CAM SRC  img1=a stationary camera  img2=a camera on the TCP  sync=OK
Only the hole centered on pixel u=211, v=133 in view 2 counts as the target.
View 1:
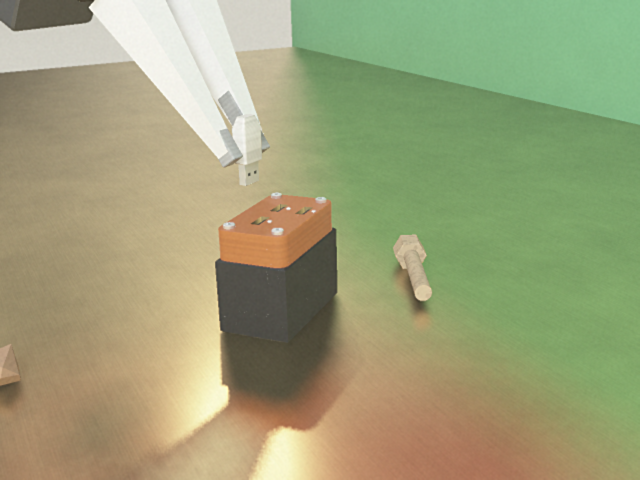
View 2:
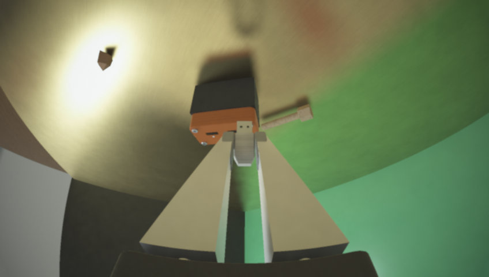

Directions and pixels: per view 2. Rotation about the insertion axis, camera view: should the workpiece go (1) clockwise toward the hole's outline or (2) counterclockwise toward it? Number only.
2
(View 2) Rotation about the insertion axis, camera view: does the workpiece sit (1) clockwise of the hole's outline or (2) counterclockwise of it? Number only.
1
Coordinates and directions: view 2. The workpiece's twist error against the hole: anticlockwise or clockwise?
The twist error is clockwise.
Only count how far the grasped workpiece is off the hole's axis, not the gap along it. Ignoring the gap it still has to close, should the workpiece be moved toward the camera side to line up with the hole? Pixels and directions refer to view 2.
No
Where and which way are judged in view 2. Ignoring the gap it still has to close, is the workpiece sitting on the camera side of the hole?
Yes
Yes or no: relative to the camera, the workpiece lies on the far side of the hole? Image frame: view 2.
No
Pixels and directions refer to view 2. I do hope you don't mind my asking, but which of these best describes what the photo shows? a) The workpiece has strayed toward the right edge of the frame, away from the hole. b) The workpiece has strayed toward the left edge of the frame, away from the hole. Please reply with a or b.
a
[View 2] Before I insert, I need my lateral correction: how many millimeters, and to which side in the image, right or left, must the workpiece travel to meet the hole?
28.2 mm, left
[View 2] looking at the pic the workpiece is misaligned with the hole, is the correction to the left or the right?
to the left
